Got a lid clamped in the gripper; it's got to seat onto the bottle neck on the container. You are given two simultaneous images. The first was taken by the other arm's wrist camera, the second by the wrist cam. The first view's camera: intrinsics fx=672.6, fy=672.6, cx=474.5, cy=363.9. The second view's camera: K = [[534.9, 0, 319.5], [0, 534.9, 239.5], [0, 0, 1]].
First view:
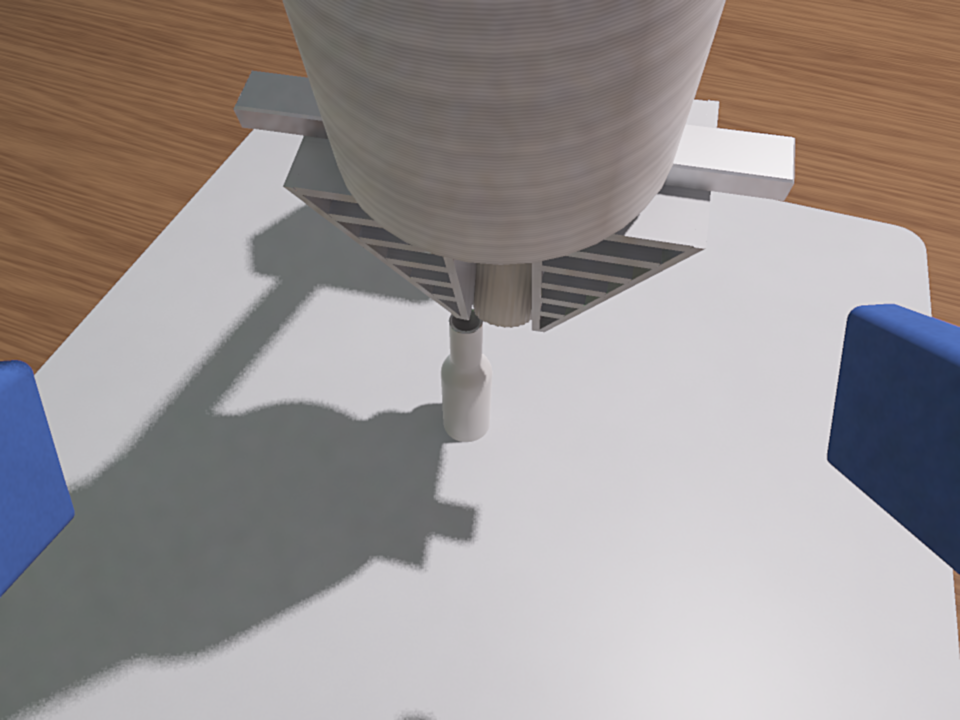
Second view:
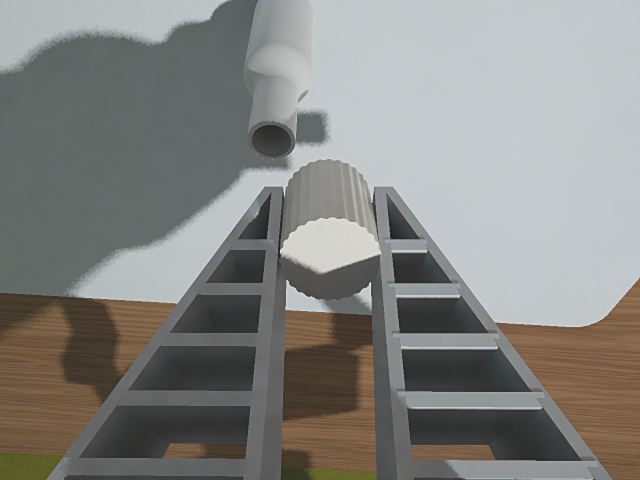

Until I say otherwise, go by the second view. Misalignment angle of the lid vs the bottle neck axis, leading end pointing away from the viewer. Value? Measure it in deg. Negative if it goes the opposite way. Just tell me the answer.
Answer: +14
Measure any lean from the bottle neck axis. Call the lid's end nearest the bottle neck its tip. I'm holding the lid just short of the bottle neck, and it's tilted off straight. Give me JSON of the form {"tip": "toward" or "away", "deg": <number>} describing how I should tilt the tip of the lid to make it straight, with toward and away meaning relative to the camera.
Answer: {"tip": "toward", "deg": 14}
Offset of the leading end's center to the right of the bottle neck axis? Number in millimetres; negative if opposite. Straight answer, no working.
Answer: +12.7
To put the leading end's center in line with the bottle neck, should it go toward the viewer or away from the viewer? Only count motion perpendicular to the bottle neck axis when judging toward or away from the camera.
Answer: toward
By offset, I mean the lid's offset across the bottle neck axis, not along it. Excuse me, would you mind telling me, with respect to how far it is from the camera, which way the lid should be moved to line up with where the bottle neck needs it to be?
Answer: Nearer the camera
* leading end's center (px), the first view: x=504, y=308
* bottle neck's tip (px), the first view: x=465, y=320
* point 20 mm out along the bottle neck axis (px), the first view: x=465, y=275
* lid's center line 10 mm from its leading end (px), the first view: x=507, y=279
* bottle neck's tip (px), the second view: x=271, y=141
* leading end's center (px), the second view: x=327, y=197
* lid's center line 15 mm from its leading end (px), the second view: x=329, y=236
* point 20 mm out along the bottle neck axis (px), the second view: x=264, y=203
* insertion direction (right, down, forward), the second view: [0.00, -0.74, 0.67]
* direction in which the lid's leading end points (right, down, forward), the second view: [-0.01, -0.56, 0.83]
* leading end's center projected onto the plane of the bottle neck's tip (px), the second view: x=326, y=157
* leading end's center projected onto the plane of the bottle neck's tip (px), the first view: x=502, y=338
